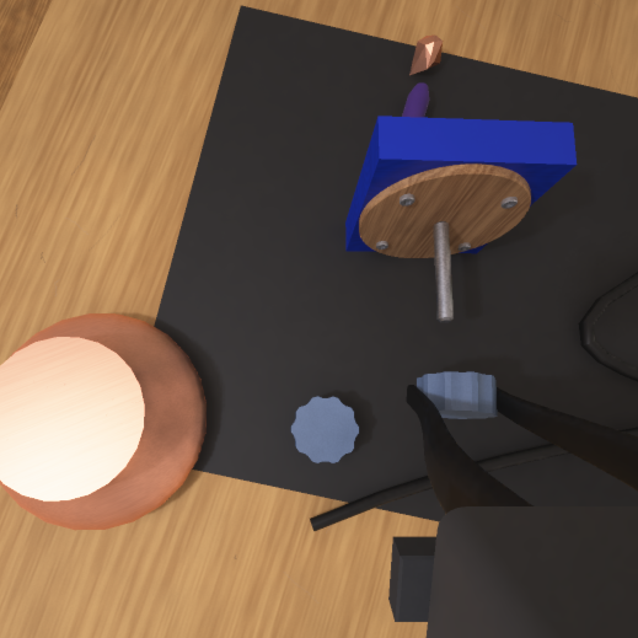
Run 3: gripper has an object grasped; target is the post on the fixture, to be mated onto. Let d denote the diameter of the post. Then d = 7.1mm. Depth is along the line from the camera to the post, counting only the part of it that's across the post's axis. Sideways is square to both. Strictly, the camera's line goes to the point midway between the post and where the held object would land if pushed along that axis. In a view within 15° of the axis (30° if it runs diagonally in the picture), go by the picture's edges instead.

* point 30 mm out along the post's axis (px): (448, 385)

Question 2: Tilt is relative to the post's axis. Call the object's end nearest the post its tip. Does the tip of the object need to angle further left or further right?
Further left
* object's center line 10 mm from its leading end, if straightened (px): (456, 401)
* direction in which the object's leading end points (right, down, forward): [0.07, -0.98, 0.19]
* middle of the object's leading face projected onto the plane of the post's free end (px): (452, 323)
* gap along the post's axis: 0.027 m

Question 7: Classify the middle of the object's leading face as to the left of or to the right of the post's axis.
right

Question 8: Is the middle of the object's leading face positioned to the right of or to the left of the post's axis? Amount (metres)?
0.003 m right
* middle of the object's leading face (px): (455, 379)

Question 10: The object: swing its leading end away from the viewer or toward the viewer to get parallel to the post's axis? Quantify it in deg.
5° toward
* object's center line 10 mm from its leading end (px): (455, 400)

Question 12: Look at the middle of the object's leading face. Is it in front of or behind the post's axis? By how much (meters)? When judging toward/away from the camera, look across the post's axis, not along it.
Can't tell exactly from this view: somewhere between 0.002 m in front and 0.008 m behind. I'd look again from closer, or from another side.
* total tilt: 6°
